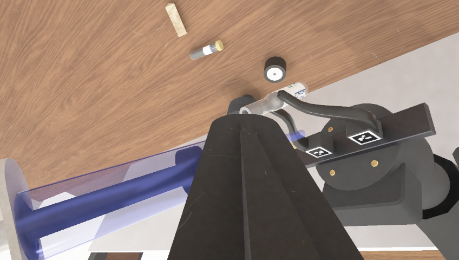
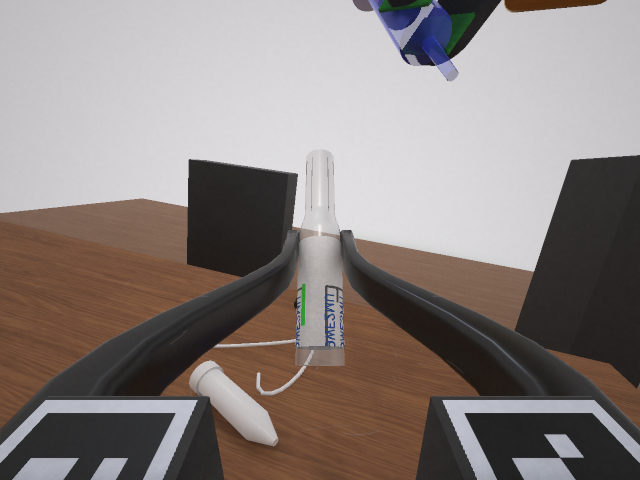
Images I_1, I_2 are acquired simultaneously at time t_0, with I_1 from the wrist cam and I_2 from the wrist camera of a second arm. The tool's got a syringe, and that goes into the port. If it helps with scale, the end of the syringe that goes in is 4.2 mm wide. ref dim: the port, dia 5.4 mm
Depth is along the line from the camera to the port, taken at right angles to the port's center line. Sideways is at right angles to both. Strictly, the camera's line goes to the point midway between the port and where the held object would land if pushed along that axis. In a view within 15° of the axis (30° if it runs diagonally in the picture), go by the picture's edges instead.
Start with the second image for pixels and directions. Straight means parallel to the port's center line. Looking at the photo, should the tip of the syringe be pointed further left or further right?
It should be pointed further left.
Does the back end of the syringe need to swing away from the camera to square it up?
No
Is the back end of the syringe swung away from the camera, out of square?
Yes
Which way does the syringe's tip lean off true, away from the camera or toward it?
Toward
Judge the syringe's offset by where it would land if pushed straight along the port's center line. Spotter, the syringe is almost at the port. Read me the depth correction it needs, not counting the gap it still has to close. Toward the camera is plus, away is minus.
-10.9 mm
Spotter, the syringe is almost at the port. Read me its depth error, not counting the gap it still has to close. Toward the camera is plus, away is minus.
+10.9 mm
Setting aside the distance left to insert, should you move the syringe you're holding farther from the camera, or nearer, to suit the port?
Farther
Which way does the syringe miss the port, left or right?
right
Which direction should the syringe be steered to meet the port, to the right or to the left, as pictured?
It should be steered to the left.
